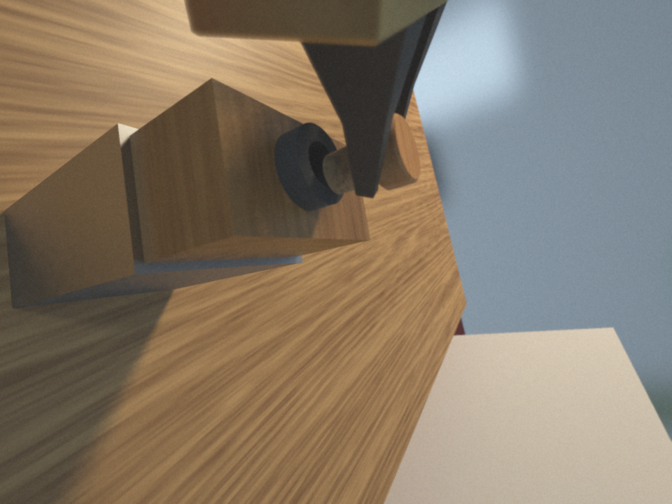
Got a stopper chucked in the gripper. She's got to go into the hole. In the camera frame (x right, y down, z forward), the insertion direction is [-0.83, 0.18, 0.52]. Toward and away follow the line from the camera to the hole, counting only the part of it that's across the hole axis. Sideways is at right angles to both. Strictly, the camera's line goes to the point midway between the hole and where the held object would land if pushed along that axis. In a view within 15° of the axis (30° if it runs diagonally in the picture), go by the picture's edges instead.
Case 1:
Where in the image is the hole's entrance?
(322, 163)
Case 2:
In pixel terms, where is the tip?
(334, 174)
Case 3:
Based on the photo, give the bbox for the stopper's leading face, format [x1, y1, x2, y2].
[322, 154, 345, 194]
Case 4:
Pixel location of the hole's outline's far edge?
(333, 160)
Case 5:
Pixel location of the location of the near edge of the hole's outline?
(311, 167)
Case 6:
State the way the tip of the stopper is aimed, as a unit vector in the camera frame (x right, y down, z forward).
[-0.83, 0.18, 0.52]
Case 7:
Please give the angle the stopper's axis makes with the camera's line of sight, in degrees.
61.8
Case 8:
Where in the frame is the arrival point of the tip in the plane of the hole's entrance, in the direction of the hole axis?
(329, 176)
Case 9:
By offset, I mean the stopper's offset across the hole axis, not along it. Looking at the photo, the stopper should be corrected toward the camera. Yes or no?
Yes
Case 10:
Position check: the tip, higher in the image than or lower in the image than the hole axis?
lower
